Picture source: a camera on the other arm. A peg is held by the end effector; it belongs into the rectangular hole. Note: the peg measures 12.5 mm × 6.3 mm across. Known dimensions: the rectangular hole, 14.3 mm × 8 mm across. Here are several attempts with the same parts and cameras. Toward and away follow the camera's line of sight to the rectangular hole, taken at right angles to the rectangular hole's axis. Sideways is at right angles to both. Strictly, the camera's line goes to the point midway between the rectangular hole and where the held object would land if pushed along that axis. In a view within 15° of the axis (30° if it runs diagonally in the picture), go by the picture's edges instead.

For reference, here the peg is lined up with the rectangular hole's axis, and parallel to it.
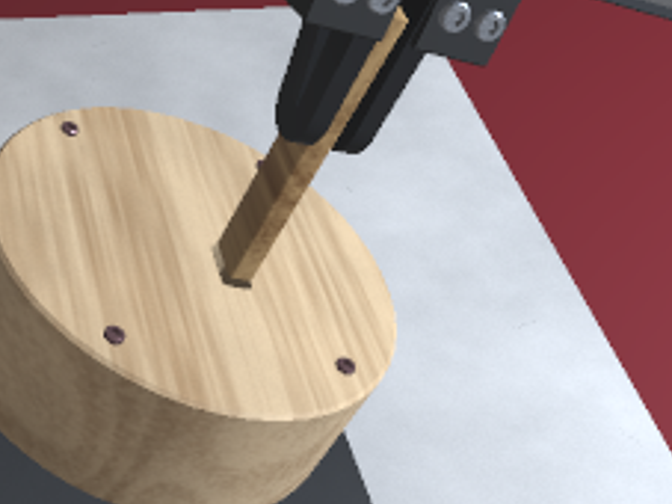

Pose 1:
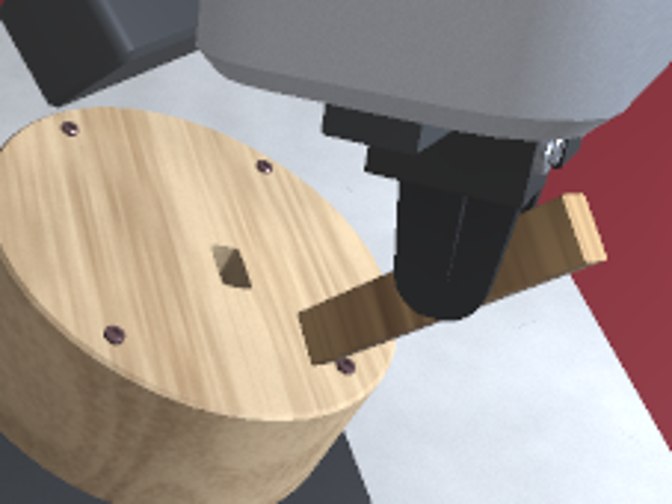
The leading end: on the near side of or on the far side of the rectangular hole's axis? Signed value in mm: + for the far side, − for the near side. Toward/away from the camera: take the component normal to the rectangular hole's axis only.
-11
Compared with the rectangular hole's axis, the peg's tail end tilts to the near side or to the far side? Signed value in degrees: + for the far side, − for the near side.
-16
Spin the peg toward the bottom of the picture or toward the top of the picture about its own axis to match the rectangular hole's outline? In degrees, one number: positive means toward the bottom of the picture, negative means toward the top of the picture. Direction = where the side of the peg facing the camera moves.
-17
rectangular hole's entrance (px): (231, 266)
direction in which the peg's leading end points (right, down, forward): [-0.48, 0.33, 0.81]

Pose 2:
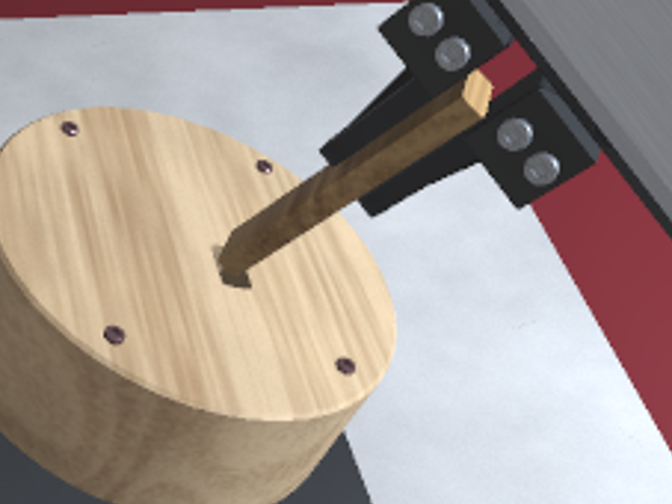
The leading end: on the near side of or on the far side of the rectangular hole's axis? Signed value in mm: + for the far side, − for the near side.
2
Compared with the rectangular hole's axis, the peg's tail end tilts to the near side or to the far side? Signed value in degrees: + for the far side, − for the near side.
-7
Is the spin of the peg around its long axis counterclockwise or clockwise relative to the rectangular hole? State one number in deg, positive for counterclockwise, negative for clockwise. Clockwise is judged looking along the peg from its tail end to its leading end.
-29
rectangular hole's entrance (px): (231, 266)
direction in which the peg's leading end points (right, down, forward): [-0.56, 0.44, 0.70]

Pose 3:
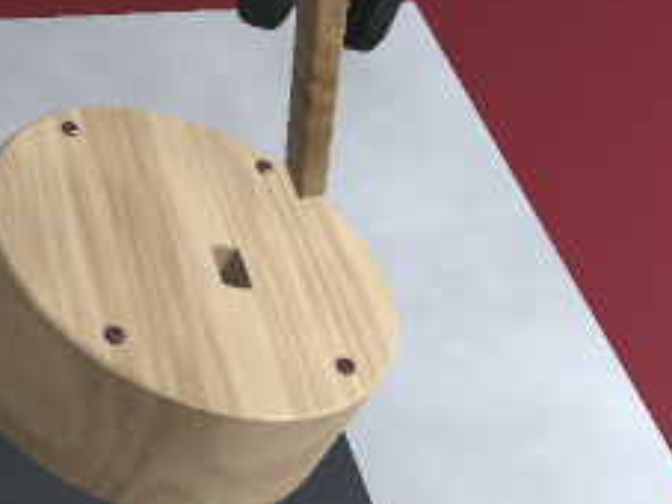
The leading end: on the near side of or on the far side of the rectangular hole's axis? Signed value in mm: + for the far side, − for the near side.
3
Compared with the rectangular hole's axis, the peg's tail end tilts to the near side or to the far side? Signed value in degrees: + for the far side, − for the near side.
-15
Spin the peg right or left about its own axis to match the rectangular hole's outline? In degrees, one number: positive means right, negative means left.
0
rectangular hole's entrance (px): (231, 266)
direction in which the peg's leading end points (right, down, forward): [0.07, 0.70, 0.71]

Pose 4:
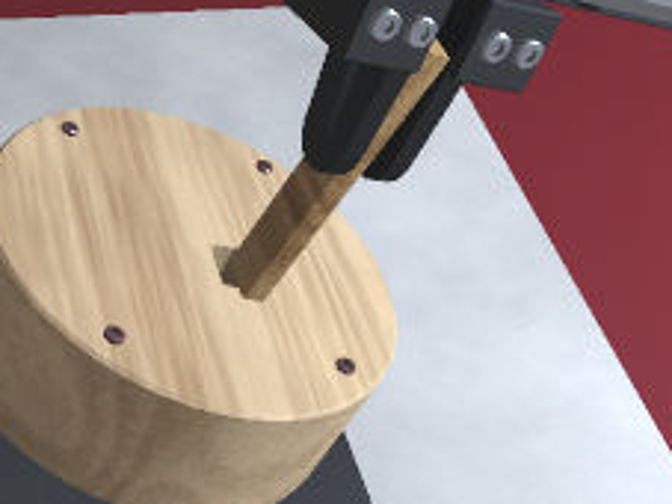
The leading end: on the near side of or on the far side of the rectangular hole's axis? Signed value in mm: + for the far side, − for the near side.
-3
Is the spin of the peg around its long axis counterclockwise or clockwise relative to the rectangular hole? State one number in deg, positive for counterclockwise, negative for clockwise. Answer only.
2
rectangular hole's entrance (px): (231, 266)
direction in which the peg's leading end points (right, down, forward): [-0.40, 0.68, 0.61]

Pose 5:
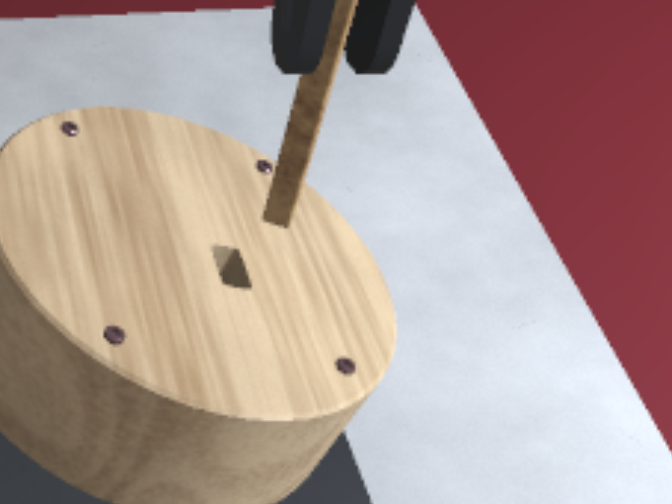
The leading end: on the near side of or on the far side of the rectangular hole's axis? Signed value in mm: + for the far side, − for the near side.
-4
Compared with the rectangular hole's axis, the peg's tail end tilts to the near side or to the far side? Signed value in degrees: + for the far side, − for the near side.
-8
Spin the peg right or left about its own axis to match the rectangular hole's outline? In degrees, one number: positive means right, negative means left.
28
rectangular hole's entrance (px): (231, 266)
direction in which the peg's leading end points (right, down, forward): [-0.09, 0.74, 0.67]
